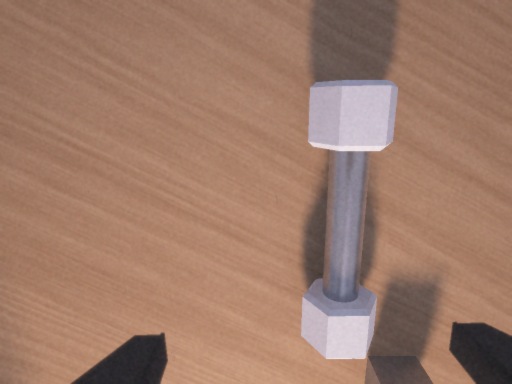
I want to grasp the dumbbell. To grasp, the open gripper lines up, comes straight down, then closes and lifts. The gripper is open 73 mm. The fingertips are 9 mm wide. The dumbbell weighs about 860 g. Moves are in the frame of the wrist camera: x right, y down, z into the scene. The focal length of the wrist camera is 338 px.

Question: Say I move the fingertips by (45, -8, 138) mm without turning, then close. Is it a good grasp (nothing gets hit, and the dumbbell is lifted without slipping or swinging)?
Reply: Yes

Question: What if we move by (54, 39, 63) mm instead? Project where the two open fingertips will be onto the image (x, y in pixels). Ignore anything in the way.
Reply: (326, 369) and (491, 363)

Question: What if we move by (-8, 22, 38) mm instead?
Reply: (172, 360) and (370, 352)
